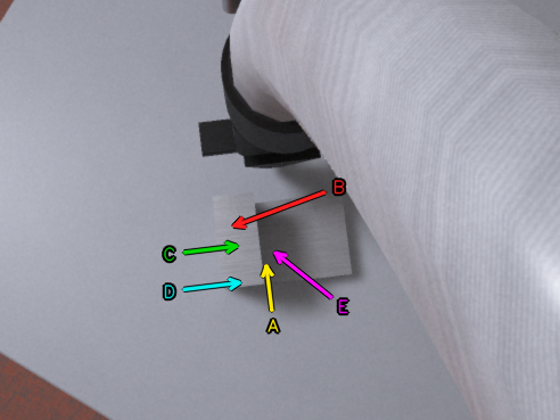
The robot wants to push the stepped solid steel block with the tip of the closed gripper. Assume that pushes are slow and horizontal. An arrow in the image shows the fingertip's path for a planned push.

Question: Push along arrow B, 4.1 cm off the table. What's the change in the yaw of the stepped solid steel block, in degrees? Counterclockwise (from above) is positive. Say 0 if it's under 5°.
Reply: 22
